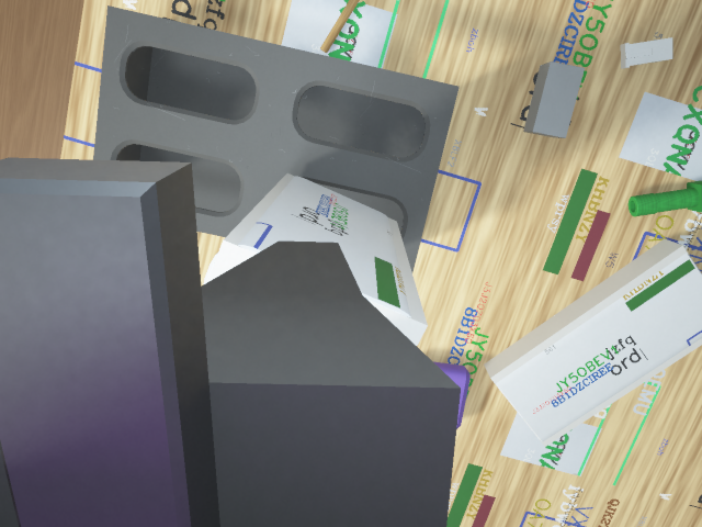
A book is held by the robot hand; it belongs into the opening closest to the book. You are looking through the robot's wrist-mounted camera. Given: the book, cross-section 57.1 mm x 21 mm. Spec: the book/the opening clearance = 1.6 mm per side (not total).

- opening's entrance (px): (341, 214)
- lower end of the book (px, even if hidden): (333, 215)
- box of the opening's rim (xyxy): [279, 181, 403, 247]
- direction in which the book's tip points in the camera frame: [0.00, -0.30, 0.95]
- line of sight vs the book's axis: 12 degrees

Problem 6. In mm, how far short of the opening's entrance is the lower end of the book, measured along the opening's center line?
Hard to tell when looking along the axis: roughly 0 to 13 mm. A side view would settle it.
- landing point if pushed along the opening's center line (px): (334, 213)
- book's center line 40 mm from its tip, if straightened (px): (327, 229)

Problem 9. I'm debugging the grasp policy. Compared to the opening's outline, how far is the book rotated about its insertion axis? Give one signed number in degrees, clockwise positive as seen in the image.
12°

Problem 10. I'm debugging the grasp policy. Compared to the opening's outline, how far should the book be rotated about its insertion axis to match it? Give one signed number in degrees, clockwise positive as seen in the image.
-12°

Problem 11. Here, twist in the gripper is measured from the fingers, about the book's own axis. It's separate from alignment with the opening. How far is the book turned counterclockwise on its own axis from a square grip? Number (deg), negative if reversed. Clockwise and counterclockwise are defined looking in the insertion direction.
-23

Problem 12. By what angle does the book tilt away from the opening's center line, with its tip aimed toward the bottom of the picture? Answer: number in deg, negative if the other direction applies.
-3

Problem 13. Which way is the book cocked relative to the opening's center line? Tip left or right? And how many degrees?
left, 1 degree

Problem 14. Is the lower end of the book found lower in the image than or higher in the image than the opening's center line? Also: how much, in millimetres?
higher, 1 mm

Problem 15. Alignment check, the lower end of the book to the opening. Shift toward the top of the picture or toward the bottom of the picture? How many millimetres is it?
down, 1 mm
